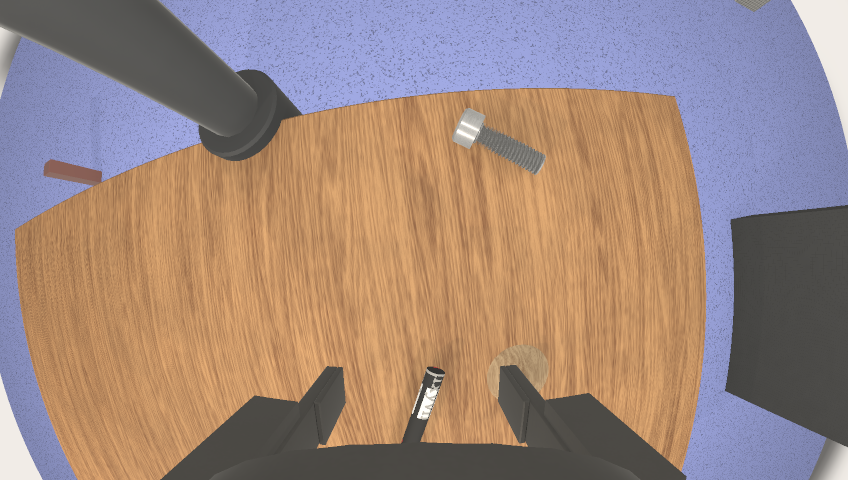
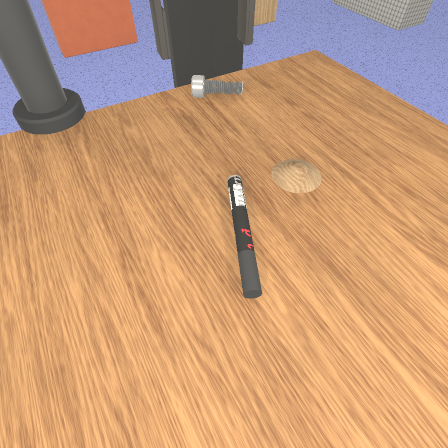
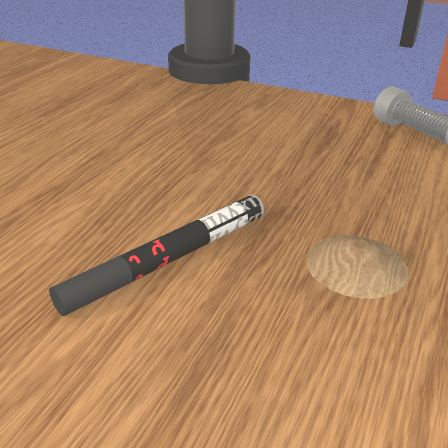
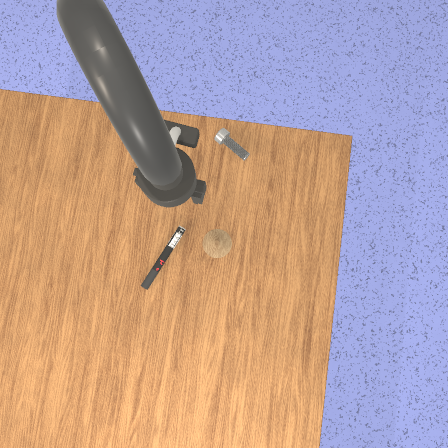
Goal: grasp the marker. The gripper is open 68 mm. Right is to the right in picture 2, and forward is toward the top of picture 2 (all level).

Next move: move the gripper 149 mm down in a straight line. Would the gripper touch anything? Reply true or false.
true
